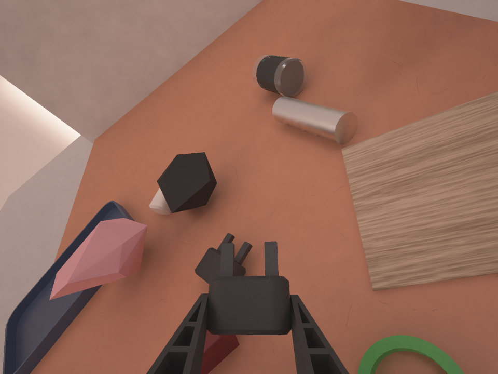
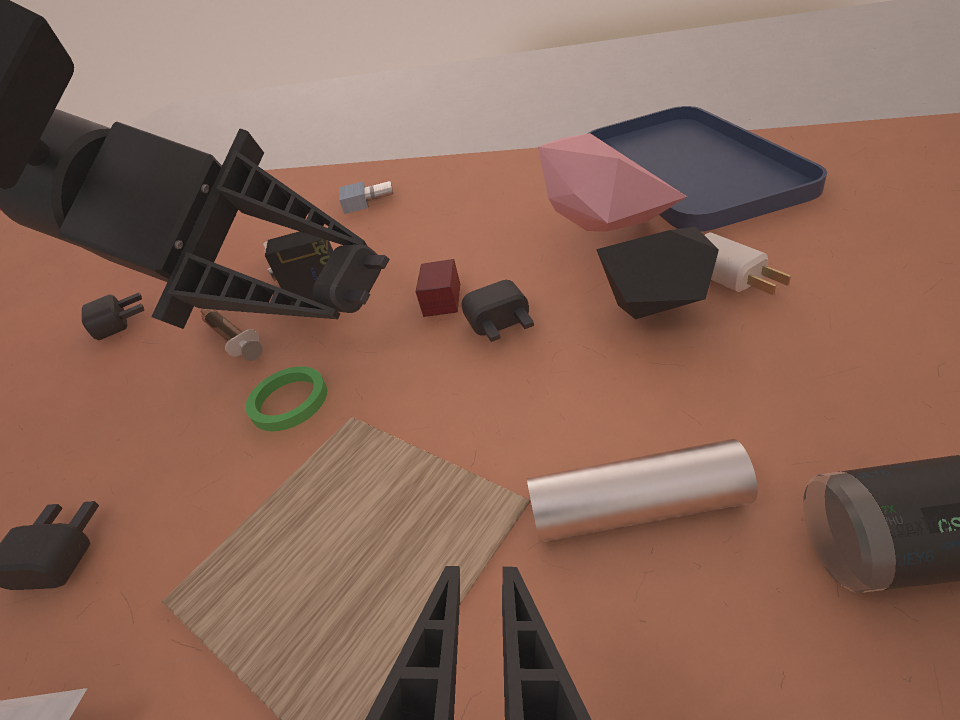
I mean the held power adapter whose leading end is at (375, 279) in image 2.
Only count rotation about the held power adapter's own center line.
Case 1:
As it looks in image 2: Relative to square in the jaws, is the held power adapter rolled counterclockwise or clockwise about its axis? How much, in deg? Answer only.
Clockwise, 7°

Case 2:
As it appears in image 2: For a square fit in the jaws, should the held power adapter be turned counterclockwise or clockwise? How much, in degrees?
Counterclockwise, 7°

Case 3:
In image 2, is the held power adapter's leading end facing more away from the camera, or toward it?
Toward
